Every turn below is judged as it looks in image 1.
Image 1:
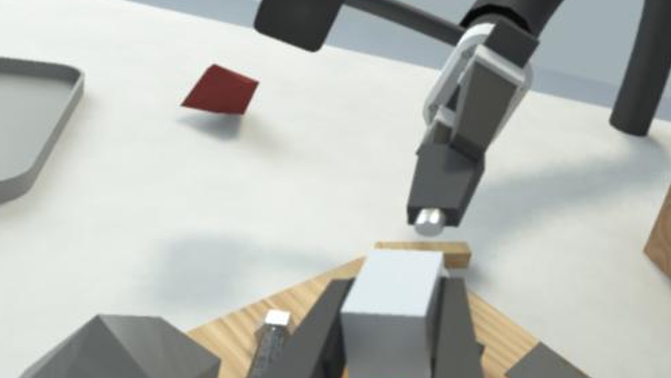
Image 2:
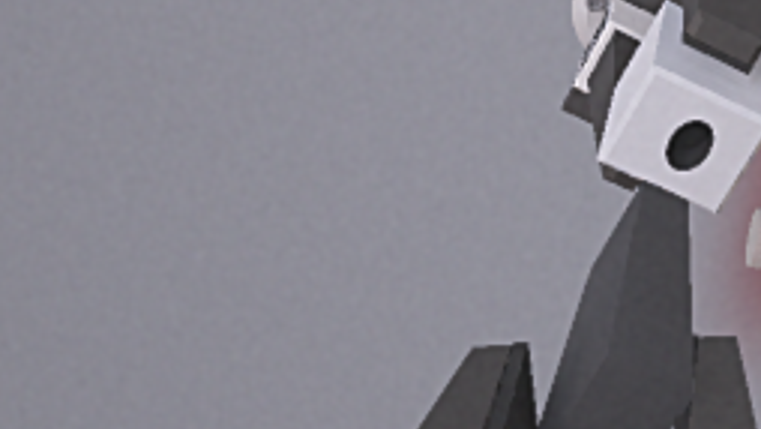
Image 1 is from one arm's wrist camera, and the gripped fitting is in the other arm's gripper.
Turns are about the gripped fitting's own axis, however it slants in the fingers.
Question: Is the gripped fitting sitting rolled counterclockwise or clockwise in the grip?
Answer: Counterclockwise
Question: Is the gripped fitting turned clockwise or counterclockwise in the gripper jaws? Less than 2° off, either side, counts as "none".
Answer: Counterclockwise
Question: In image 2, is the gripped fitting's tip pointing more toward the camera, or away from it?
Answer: Away
